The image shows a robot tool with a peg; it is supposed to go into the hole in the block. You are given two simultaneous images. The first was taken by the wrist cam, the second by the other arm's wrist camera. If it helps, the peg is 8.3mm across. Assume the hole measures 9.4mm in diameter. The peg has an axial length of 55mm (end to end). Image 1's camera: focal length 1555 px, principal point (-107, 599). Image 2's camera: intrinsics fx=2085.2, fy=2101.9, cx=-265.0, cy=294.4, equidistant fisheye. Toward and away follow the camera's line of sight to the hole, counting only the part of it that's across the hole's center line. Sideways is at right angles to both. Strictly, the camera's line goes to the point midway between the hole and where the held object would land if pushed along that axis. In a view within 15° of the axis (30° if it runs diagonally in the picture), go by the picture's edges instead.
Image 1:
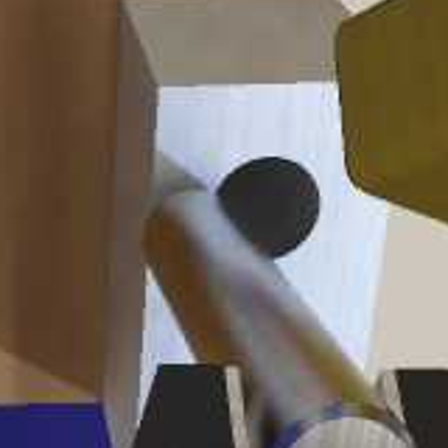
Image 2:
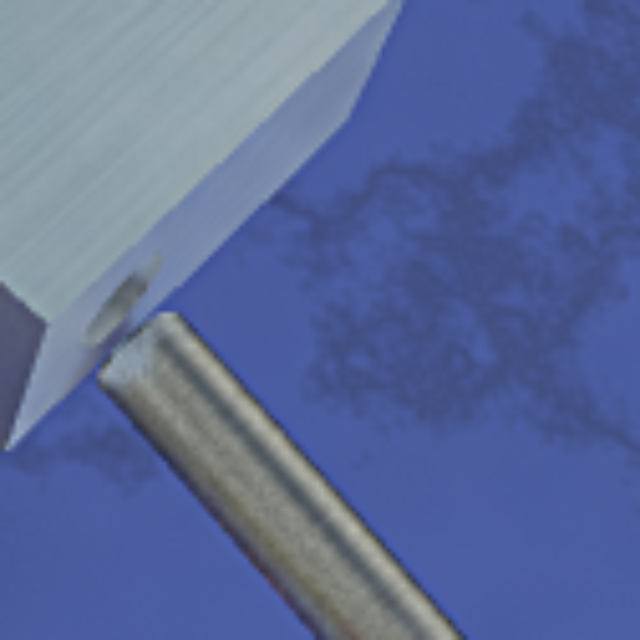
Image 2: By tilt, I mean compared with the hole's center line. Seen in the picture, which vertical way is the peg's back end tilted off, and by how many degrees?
Down, 7°
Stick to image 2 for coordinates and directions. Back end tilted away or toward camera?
toward
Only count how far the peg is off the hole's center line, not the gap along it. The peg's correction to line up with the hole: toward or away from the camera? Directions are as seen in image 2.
Toward
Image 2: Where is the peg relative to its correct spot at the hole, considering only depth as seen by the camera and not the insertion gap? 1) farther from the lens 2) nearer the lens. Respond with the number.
1
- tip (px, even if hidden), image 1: (189, 237)
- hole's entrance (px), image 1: (264, 210)
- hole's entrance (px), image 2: (121, 302)
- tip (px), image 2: (135, 344)
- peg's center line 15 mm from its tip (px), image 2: (264, 492)
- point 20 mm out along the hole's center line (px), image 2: (327, 483)
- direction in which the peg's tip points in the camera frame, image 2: [-0.59, -0.71, 0.38]
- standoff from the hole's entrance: 2 mm
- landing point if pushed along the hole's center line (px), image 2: (119, 331)
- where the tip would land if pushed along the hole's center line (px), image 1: (187, 230)
